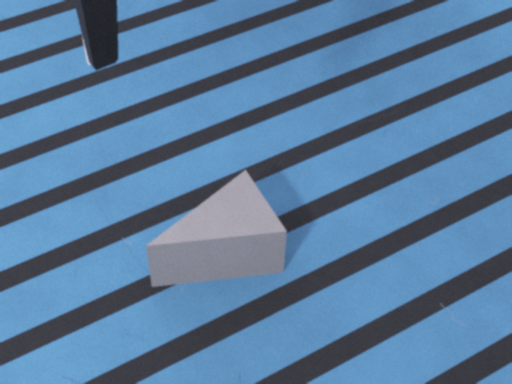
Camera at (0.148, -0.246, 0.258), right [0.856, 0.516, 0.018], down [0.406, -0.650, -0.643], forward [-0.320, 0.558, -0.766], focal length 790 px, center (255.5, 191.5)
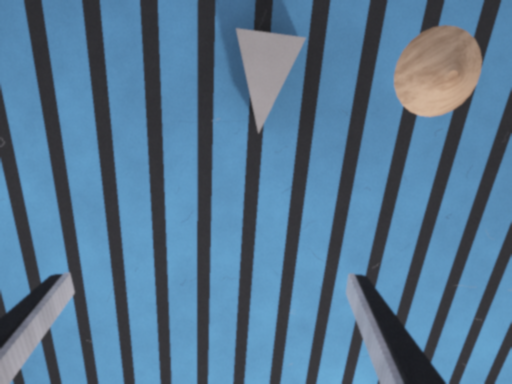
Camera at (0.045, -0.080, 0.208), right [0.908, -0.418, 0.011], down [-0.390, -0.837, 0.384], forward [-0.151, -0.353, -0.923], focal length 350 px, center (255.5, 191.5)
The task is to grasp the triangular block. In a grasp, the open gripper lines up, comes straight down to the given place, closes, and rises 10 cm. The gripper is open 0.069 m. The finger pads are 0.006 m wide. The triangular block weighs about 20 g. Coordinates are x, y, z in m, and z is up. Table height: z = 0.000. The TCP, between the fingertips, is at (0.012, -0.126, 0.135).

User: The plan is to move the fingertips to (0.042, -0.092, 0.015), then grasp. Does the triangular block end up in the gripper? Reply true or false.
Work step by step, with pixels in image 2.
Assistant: Open fingertips: (188, 71) and (320, 72)
Their height above the table: 0.015 m
Way in: clear.
The fingers overlap it by 0.012 m from their tips.
Width at the pads: 0.021 m
Once gripped, the pads press on it about 20° from head-on.
Weight: about 20 g
Center of mass: (265, 67), 0.002 m horizontally from the middle of where it's gripped
The pads can hold that.
Answer: true

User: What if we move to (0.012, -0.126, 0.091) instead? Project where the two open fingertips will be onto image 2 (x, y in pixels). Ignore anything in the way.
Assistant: (129, 207) and (316, 208)
